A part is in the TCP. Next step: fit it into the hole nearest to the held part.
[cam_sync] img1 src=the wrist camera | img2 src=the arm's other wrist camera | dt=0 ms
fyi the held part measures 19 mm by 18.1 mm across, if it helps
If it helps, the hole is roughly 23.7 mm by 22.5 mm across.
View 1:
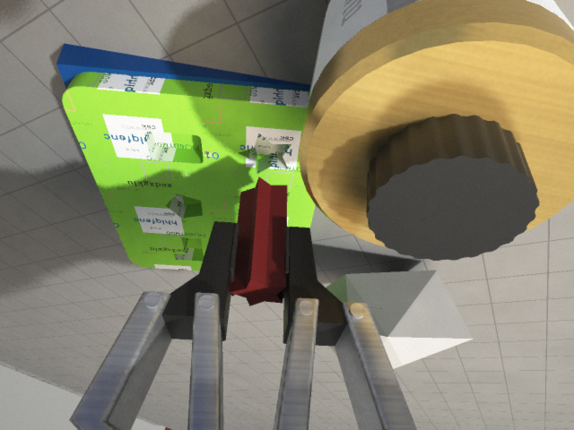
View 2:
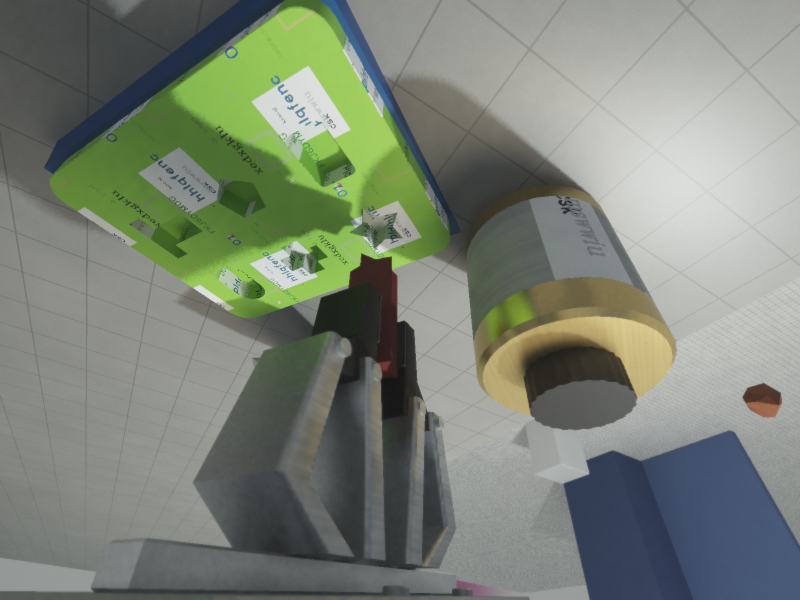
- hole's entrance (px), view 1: (266, 155)
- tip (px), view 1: (265, 193)
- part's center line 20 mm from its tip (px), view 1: (263, 234)
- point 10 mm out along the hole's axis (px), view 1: (265, 171)
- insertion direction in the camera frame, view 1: [0.01, -0.78, 0.63]
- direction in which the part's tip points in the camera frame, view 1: [0.01, -0.78, 0.62]
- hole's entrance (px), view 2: (377, 228)
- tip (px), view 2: (374, 268)
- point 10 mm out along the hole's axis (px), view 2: (376, 245)
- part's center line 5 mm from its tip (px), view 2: (374, 278)
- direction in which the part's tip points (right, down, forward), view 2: [0.00, -0.79, 0.62]
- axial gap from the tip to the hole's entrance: 22 mm
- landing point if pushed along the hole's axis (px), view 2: (376, 230)
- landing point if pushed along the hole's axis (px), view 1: (268, 156)
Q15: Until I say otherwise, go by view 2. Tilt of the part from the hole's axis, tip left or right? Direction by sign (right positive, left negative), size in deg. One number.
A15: 0.1
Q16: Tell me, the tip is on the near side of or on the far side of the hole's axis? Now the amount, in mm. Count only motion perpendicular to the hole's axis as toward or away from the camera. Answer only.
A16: 1 mm to the far side
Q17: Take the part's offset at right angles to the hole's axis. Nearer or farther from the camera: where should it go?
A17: nearer
